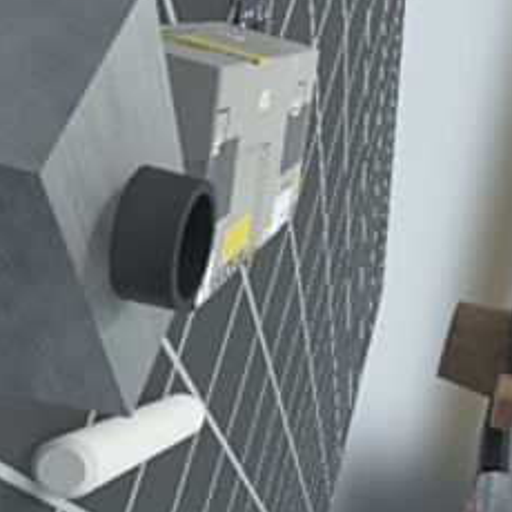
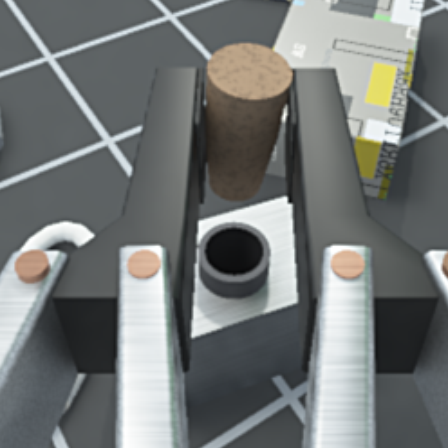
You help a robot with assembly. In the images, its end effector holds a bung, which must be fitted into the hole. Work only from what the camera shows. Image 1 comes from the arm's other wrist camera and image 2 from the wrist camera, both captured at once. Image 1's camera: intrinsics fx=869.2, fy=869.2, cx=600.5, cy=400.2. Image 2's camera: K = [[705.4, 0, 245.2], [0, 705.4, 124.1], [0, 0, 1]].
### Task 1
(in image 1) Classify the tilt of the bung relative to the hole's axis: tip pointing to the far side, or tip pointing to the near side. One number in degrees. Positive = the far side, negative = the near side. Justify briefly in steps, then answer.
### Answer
If it were straight, the bung would be seen about 91° from end-on
It's seen about 93° from end-on
Its rear end leans 93 - 91 = 2° to the far side, so its tip points to the near side
=> -2

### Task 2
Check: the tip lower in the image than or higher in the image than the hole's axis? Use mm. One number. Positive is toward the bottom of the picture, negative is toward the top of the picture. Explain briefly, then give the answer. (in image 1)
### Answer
Tip at [447, 338], hole at [195, 246]
Gap along the axis ≈ 36.0 mm
Pushed straight in, it lands at [174, 275]
Its miss has a component of 32.8 px toward the bottom of the picture
Scale that way ≈ 7.44 px/mm
Offset = 32.8 / 7.44 = 4.4 mm
=> 4.4

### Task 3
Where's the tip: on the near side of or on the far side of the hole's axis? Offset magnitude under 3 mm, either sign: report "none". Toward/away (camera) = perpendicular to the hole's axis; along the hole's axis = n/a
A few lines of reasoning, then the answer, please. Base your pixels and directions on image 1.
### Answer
Image 1: tip at [447, 338], hole at [195, 246]
Image 2: tip at [234, 181], hole at [234, 250]
Let g be the gap along the axis, d the offset away from image 1's camera, and s the offset downward in image 1
s ≈ 4.4 mm
In image 1 it looks 33.2 mm out along the axis: 0.97 g + 0.25 d = 33.2
In image 2 it looks -0.3 mm across the axis (right is positive): 0.56 d + 0.83 s = -0.3
Solving: g = 36.0 mm, d = -7.1 mm
=> Near side
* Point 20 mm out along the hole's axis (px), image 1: [342, 281]
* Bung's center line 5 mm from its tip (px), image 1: [482, 348]
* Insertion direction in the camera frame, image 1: [-0.95, -0.21, -0.21]
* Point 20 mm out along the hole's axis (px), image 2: [235, 199]
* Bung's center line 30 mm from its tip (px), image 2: [249, 72]
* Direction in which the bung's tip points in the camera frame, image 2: [-0.10, 0.71, 0.70]
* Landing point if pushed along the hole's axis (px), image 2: [232, 278]

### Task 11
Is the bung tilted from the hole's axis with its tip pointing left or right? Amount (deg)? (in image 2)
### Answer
Left, 4°

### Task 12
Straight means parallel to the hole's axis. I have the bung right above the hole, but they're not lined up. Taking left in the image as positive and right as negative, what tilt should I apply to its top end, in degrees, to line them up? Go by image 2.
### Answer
4°

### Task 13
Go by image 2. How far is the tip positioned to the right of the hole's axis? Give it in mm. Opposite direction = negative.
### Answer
-0.3
